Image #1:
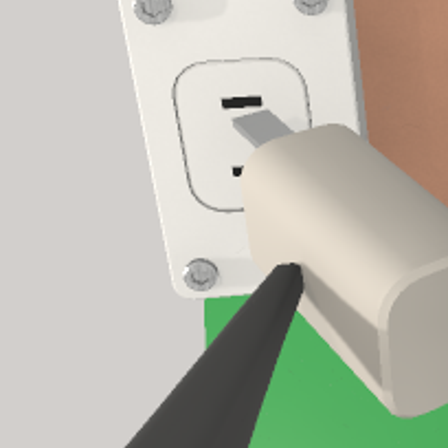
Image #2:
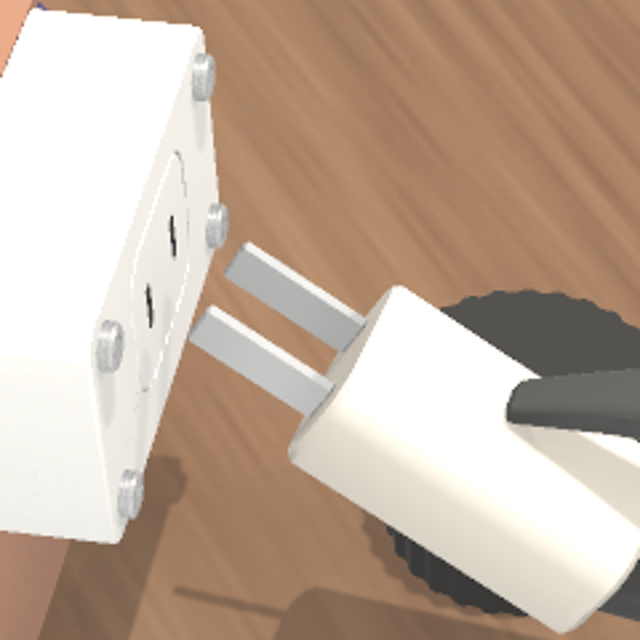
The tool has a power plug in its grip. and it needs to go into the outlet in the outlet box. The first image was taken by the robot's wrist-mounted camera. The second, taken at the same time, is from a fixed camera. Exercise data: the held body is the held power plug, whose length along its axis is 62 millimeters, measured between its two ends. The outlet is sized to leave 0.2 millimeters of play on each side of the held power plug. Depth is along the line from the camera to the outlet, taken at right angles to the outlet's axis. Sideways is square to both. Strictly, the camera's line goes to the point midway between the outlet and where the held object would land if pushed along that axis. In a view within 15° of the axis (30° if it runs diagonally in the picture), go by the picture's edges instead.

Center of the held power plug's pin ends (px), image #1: (254, 150)
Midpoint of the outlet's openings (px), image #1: (247, 136)
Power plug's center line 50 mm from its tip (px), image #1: (404, 292)
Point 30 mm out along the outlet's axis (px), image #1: (223, 205)
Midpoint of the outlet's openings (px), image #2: (161, 271)
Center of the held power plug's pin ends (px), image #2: (216, 288)
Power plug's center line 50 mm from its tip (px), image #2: (541, 500)
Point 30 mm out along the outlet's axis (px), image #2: (396, 297)
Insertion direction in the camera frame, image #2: [-0.99, -0.12, 0.07]
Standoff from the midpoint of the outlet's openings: 7 mm
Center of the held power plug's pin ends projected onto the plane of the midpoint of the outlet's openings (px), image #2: (162, 282)
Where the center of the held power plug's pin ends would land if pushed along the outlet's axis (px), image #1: (258, 136)

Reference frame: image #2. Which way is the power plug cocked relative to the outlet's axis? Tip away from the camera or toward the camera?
Toward

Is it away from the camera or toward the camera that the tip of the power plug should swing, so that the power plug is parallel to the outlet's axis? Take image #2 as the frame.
Away

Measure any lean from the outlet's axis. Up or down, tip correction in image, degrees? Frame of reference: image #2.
Down 27°

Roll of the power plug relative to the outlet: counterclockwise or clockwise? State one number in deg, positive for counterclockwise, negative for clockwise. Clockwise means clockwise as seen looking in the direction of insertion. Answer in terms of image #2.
0

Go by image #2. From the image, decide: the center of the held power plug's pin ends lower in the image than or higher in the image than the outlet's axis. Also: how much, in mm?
Lower, 1 mm

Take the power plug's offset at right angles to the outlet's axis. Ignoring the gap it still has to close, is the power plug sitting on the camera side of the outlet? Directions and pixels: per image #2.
No

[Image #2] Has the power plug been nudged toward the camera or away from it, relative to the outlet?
Away from it

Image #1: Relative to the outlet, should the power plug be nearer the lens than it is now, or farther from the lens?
Farther

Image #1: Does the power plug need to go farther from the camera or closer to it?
Farther from the camera, by 1 mm.
